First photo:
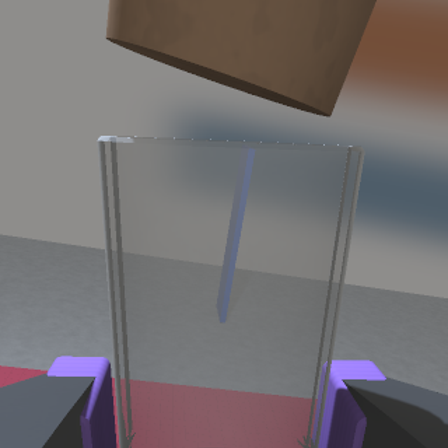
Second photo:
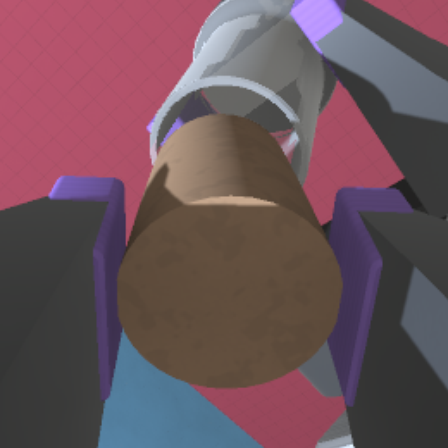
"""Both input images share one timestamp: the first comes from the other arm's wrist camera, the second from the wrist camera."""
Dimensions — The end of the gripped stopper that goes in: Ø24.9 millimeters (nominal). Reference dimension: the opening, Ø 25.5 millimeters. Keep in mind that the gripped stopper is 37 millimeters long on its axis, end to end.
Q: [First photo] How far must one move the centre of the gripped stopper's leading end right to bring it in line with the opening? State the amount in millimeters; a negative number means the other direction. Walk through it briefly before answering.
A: Leading end at (221, 79), opening at (231, 141)
Gap along the axis ≈ 5.3 mm
Pushed straight in, it lands at (220, 140)
Its miss has a component of 11.3 px left
Scale that way ≈ 9.43 px/mm
Offset = 11.3 / 9.43 = 1.2 mm
Final answer: 1.2
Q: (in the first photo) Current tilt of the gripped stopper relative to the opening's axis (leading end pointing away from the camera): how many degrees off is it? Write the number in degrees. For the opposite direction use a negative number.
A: 2
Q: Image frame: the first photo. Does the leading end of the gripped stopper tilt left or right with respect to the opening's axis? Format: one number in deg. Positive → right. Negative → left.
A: -14
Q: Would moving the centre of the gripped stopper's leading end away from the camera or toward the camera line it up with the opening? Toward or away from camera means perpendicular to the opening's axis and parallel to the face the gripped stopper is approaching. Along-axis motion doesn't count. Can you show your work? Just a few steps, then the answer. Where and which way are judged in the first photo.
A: The first photo: leading end at (221, 79), opening at (231, 141)
The second photo: leading end at (221, 181), opening at (227, 157)
Let g be the gap along the axis, d the offset away from the first photo's camera, and s the offset to the right in the first photo
s ≈ -1.2 mm
In the first photo it looks 5.3 mm out along the axis: 1.0 g + 0.01 d = 5.3
In the second photo it looks 0.6 mm across the axis (right is positive): -0.84 d + 0.54 s = 0.6
Solving: g = 5.3 mm, d = -1.5 mm
Final answer: away
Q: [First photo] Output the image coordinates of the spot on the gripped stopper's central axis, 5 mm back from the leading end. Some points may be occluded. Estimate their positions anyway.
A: (236, 18)
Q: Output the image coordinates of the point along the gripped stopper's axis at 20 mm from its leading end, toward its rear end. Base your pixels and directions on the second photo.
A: (224, 234)
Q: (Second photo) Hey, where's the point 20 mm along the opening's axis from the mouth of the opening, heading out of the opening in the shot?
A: (202, 217)
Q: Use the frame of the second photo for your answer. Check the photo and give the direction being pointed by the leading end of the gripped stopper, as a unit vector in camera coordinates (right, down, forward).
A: [-0.02, -0.49, 0.87]
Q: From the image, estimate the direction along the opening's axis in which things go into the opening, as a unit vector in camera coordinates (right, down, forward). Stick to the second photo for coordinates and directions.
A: [0.20, -0.58, 0.79]
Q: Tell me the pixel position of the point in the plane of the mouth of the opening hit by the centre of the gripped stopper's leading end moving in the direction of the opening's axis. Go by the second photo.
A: (226, 167)
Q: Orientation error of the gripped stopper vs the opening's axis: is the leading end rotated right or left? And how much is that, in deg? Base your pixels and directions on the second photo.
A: 9° left
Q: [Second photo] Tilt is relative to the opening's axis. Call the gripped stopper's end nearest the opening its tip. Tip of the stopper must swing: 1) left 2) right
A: 2
